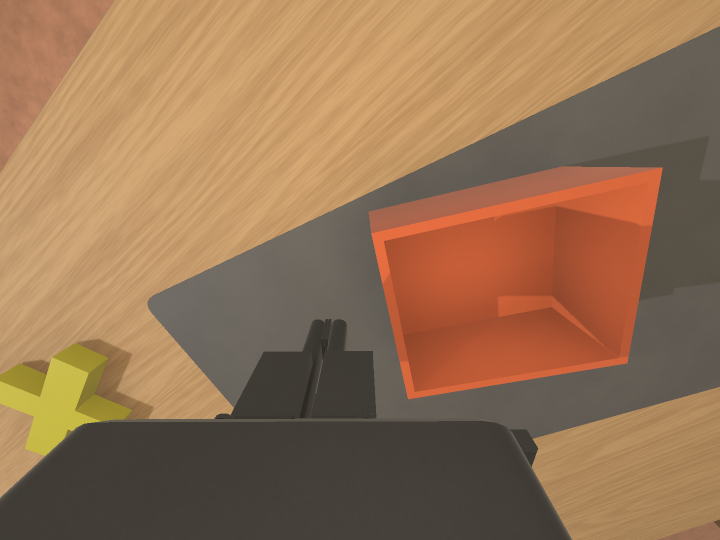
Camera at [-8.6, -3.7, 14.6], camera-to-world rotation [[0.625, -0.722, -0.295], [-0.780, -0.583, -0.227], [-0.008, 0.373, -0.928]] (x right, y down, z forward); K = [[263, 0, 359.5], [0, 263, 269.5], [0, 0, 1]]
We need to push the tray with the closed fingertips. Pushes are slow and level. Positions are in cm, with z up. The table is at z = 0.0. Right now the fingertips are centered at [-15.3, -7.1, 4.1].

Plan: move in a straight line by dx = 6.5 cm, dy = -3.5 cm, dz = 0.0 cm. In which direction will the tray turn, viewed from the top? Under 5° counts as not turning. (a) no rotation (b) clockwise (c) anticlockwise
b

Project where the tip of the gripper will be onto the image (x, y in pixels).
[482, 275]

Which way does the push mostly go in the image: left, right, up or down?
right

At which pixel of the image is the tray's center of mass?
[481, 276]

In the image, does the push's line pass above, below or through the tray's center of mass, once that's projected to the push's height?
Above it

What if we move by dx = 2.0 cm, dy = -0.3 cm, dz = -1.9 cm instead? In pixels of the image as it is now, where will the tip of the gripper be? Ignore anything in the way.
[360, 288]

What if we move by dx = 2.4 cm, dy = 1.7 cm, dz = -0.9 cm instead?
[332, 266]

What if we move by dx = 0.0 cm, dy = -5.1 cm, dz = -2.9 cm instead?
[400, 347]
